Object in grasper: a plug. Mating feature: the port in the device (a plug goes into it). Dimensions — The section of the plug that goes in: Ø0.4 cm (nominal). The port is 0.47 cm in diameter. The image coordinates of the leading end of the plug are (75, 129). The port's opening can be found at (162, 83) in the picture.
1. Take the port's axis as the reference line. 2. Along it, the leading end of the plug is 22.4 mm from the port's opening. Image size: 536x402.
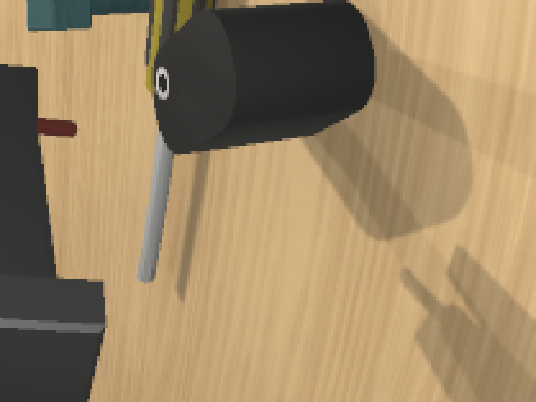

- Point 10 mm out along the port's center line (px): (124, 86)
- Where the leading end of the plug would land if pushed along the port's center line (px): (160, 121)
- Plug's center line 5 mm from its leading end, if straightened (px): (55, 131)

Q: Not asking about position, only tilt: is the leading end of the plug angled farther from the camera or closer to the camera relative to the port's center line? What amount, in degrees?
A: Unclear from this view: probably between 1 deg closer and 39 deg farther. A closer look or another angle would help.

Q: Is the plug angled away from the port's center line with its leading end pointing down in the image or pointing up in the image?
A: Down

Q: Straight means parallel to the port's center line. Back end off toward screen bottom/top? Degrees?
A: Toward screen top, 10°
